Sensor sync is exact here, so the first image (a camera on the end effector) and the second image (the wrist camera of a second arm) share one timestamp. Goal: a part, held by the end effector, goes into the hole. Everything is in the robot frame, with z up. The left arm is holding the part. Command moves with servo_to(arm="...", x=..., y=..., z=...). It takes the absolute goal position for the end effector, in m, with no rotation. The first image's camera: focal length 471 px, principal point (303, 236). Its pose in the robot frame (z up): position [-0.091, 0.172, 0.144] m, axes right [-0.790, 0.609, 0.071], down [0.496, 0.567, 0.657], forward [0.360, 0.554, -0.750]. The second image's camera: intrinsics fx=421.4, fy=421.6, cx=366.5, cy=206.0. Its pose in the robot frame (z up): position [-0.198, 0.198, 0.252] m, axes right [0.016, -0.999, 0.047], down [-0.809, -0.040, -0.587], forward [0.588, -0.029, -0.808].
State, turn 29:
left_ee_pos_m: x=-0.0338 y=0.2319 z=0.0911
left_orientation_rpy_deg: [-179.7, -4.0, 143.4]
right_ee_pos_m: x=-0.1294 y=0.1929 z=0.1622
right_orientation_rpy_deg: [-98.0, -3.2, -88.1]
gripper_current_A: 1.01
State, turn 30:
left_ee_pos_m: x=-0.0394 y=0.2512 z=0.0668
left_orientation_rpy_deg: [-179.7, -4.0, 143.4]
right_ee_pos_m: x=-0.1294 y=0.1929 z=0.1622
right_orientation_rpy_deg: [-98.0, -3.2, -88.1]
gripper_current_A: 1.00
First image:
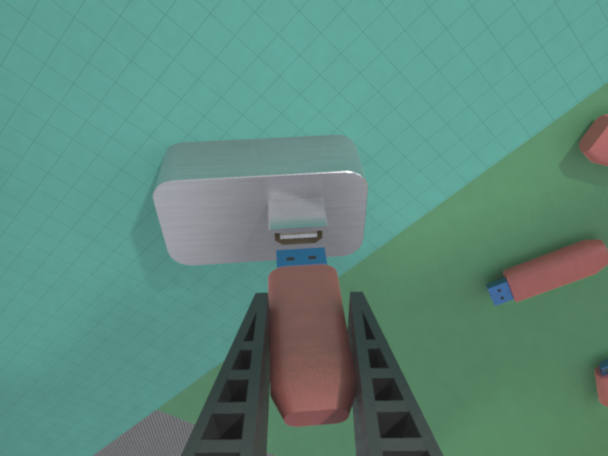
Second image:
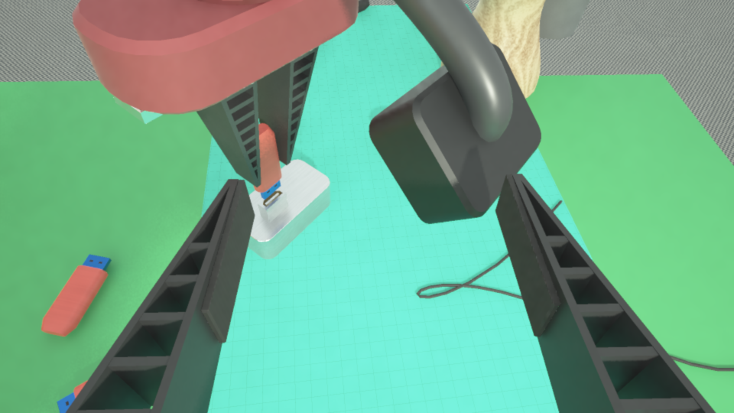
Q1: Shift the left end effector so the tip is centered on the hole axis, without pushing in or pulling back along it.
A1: servo_to(arm="left", x=-0.0393, y=0.2512, z=0.0668)
